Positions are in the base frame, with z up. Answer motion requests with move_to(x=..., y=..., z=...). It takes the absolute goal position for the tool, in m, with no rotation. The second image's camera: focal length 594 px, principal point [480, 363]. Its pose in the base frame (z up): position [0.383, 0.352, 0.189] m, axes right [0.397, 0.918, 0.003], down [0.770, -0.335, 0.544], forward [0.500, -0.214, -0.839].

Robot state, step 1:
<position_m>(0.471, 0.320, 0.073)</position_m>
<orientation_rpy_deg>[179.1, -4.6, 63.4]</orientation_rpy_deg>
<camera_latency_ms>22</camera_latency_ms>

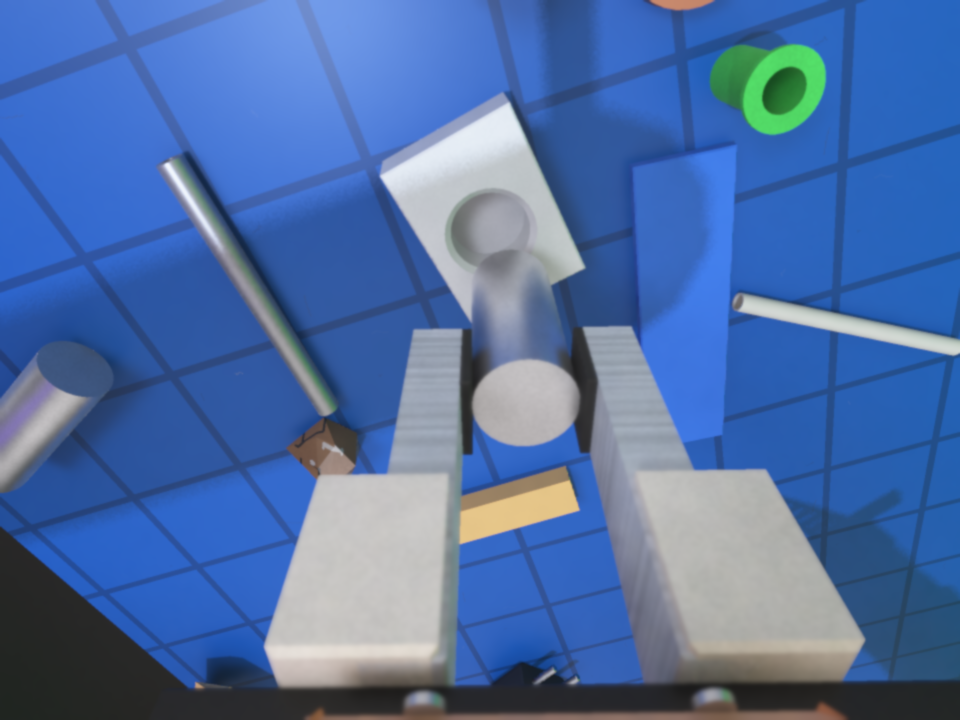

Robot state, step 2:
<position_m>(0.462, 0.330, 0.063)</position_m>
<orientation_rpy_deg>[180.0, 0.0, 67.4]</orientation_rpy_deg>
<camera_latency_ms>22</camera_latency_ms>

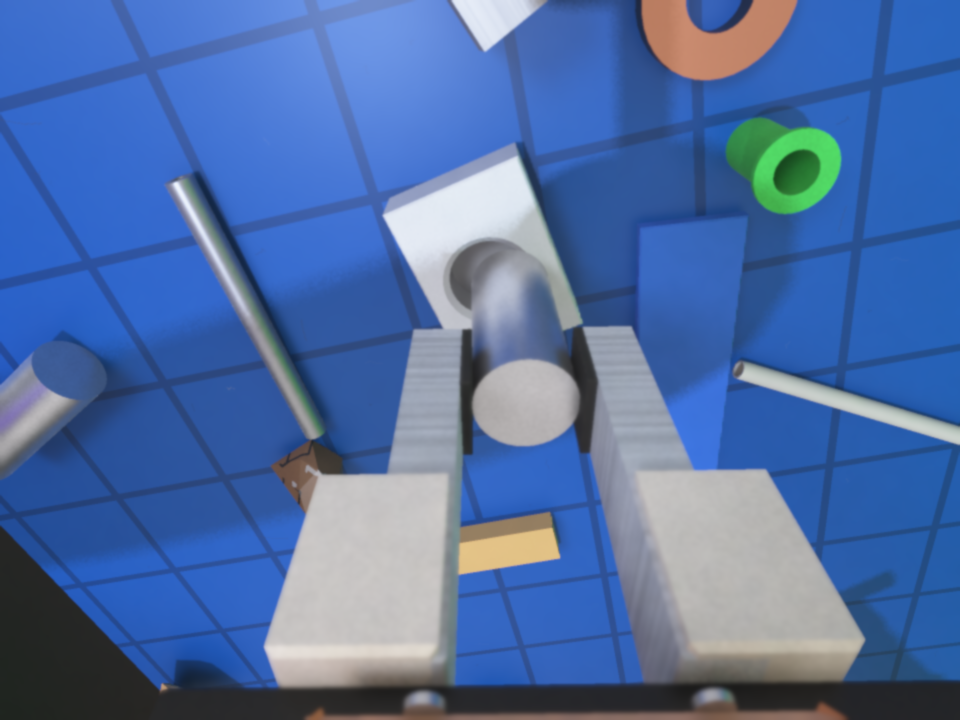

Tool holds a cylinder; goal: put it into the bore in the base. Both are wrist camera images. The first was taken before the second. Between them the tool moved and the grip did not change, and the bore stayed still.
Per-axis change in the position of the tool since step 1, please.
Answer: (-0.009, 0.010, -0.010)

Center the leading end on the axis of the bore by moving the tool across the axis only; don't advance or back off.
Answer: move_to(x=0.458, y=0.325, z=0.063)

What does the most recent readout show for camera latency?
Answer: 22 ms
